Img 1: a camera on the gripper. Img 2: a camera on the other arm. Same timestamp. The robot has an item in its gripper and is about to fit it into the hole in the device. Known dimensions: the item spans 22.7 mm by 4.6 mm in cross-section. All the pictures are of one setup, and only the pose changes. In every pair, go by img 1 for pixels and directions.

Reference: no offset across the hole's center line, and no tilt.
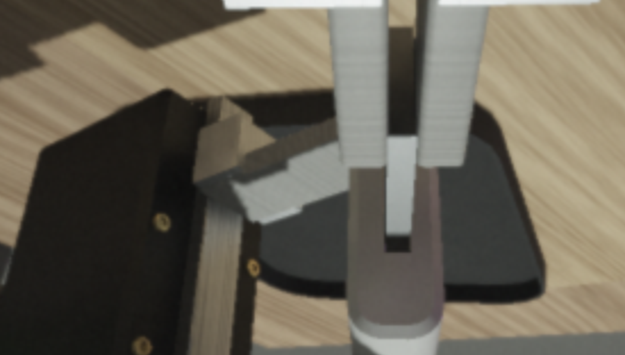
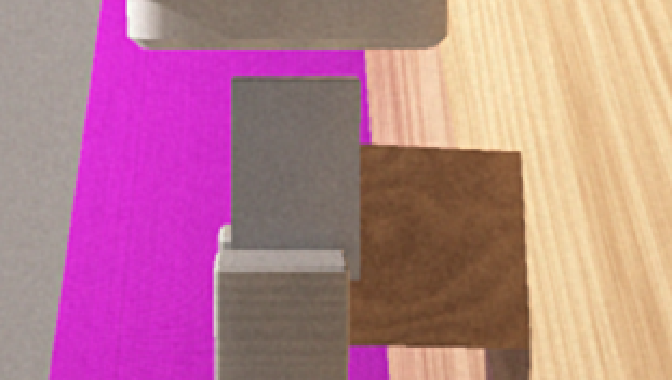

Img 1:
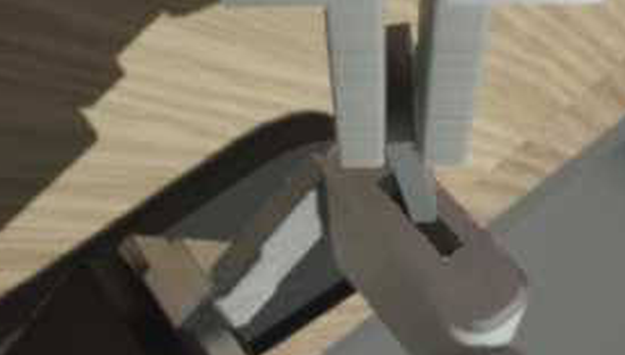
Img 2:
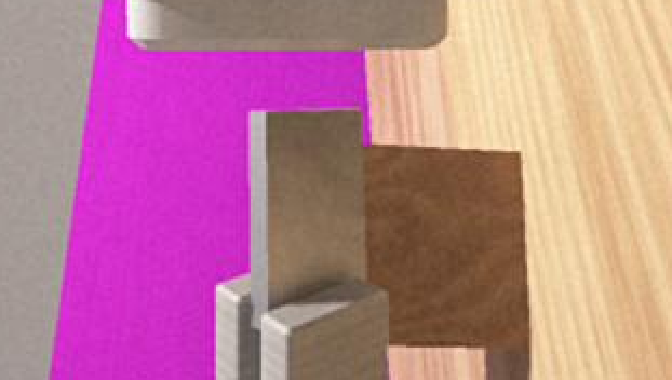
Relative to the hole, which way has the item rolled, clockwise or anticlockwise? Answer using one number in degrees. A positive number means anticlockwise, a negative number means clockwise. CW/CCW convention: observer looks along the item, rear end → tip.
-38
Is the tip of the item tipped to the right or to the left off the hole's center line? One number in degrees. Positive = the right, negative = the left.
9
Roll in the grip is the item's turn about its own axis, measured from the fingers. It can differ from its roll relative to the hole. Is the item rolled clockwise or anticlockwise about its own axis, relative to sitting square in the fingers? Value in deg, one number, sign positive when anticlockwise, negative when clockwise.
1
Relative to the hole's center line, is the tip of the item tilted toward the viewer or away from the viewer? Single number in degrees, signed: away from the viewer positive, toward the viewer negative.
7
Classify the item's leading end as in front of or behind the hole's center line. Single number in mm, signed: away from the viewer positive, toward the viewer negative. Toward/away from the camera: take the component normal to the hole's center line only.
3.2
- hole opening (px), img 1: [419, 212]
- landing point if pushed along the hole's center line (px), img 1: [420, 199]
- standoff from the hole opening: 12.4 mm
